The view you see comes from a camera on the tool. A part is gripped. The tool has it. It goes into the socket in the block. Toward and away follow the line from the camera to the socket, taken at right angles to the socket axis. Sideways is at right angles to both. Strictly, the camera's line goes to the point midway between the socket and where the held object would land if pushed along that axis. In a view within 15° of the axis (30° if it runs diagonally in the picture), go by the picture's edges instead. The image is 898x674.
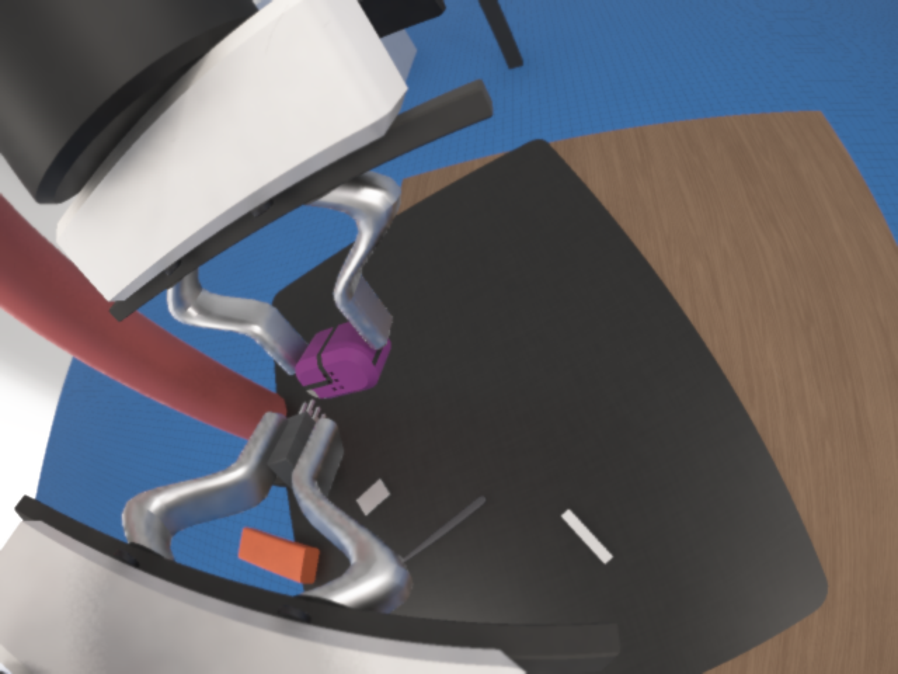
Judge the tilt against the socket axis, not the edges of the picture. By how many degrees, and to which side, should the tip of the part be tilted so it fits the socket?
2.7° to the right
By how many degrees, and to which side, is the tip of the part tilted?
2.7° to the left
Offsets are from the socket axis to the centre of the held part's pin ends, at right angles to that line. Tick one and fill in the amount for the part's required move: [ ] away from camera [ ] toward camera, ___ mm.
Toward camera, 1.3 mm
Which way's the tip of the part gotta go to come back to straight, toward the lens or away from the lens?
Toward
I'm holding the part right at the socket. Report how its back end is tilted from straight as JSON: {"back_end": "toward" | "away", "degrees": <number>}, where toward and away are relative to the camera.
{"back_end": "toward", "degrees": 8.9}
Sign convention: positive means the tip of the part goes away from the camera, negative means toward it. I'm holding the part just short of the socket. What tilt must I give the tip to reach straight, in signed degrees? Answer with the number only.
-8.9
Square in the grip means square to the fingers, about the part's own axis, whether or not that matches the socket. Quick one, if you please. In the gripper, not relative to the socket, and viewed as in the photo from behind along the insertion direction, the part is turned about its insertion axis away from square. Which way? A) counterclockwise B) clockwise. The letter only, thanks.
A
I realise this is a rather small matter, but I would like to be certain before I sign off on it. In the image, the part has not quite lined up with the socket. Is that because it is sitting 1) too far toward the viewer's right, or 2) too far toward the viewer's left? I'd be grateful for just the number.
2
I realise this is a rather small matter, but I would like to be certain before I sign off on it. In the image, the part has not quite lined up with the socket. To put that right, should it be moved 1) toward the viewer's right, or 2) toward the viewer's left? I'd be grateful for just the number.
1
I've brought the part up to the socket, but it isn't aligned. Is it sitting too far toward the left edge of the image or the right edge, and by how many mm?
The left edge, 1.0 mm
